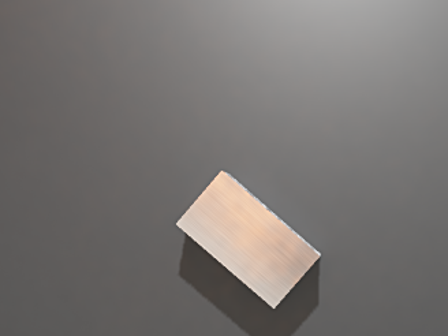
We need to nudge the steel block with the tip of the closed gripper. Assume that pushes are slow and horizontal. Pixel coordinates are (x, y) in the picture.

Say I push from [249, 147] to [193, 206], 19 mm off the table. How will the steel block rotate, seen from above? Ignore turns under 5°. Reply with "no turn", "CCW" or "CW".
CCW
